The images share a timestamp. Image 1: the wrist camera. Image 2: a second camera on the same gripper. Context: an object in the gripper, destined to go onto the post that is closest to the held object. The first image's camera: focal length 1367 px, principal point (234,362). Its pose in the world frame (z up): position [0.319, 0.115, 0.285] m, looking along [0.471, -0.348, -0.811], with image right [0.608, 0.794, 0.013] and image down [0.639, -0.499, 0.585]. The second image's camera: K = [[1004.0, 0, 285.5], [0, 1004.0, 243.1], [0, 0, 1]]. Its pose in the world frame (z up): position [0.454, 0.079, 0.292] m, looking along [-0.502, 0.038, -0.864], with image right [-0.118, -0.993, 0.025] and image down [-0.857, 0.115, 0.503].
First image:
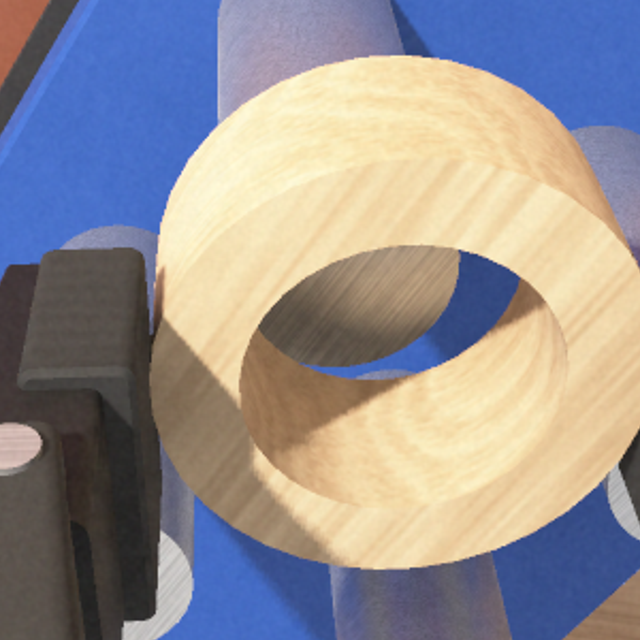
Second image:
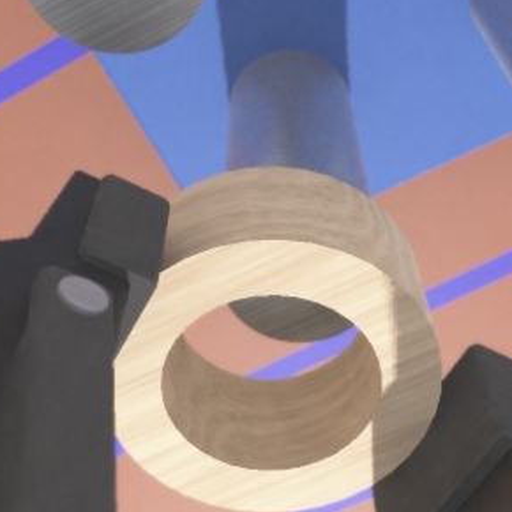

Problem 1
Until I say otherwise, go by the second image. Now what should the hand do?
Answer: Shift the object 4.6 mm to the right. Then push it straight on.
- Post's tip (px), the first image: (339,270)
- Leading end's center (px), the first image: (380,264)
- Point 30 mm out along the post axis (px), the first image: (368,475)
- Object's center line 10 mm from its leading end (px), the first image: (391,325)
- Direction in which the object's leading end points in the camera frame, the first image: [-0.01, -0.59, 0.81]
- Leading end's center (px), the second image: (269,301)
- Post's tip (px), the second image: (302,275)
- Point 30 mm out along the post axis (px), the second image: (312,416)
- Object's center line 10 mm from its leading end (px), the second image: (270,345)
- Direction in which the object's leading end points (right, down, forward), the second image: [-0.03, -0.50, 0.86]
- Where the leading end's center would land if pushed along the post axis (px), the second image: (269,283)
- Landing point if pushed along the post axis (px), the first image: (375,239)
